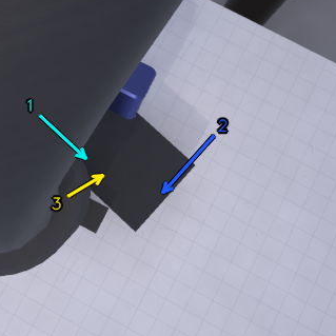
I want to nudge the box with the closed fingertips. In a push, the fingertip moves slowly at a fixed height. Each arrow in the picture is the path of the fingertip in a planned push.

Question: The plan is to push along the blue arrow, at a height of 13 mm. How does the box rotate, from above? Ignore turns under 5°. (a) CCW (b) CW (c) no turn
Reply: b
